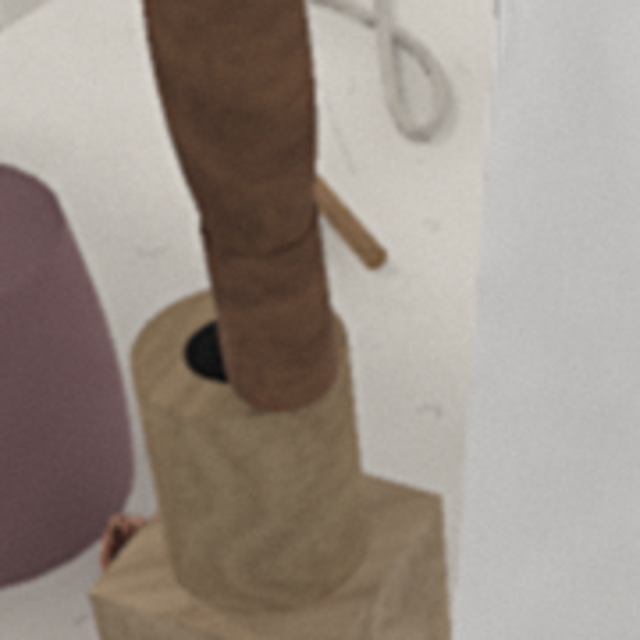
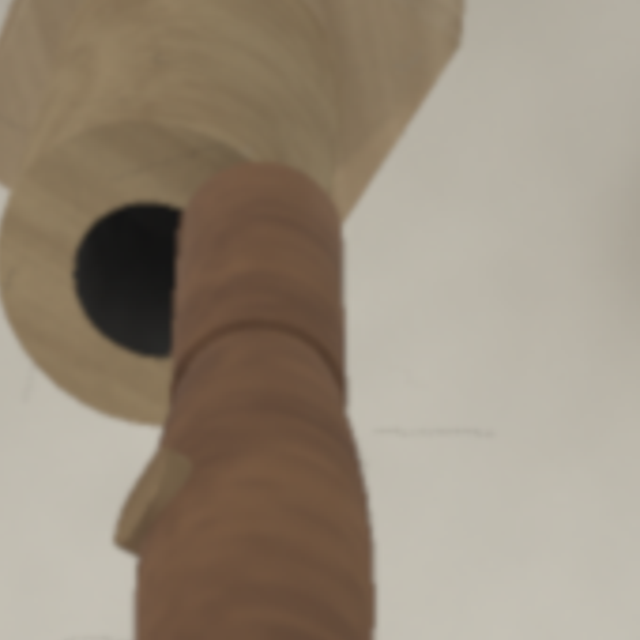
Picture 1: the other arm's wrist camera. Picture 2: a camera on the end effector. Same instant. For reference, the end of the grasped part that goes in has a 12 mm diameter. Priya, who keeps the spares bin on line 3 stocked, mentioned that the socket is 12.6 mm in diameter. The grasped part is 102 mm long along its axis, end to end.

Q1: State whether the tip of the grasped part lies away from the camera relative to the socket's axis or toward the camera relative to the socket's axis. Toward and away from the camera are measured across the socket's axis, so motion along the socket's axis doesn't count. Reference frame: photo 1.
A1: toward
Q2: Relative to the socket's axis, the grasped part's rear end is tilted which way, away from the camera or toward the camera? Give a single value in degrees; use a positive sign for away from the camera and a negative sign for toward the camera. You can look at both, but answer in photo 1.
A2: -5
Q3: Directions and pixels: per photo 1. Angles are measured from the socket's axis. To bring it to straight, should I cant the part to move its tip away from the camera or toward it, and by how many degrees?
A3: Tip toward the camera, 5°
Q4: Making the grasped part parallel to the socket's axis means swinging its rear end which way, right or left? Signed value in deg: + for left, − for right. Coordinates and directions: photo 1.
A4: -1
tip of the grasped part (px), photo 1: [284, 374]
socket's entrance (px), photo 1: [239, 348]
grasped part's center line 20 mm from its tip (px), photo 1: [260, 230]
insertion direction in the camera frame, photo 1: [0.05, 0.74, 0.67]
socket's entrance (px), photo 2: [154, 282]
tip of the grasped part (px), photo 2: [261, 237]
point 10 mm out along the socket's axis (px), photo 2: [137, 351]
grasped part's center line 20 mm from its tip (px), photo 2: [258, 389]
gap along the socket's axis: 2 mm
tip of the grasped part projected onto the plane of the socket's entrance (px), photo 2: [264, 222]
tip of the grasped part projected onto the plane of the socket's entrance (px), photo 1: [286, 391]
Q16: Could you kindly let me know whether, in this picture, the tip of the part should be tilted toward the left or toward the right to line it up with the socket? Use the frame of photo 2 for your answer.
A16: The tip should be tilted toward the right.
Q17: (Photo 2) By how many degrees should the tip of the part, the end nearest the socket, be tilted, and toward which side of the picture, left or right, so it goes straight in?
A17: 5° to the right
